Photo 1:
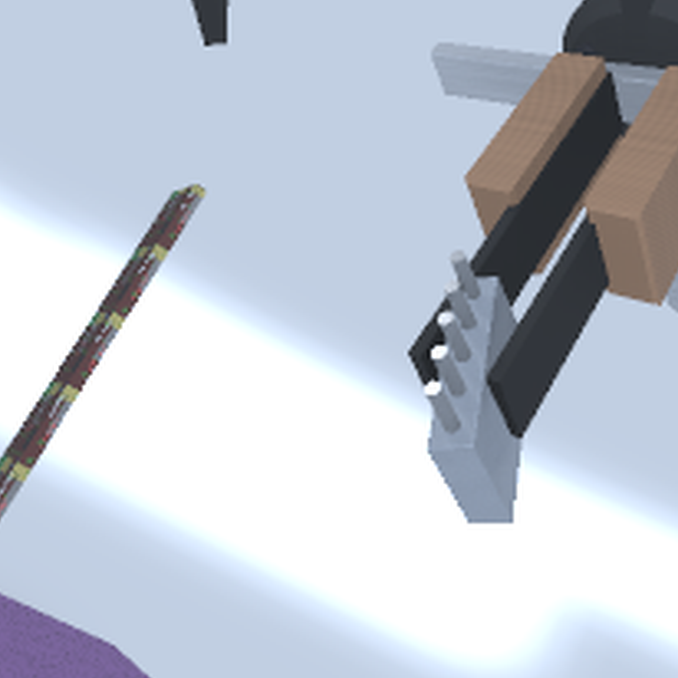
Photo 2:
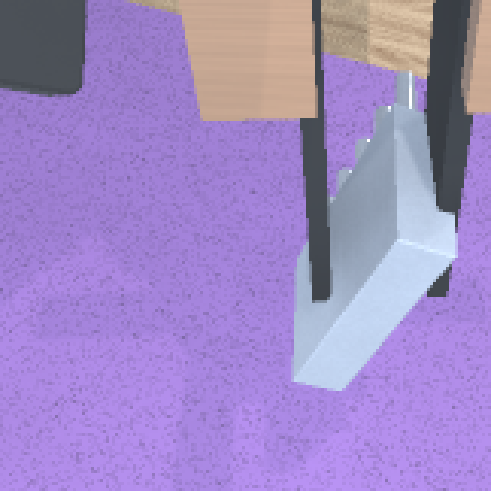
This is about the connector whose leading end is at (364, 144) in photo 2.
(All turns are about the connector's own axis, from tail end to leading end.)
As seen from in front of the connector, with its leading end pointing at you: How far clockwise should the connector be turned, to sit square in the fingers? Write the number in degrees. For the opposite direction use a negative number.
23

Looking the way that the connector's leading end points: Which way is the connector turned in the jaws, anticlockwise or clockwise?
Clockwise
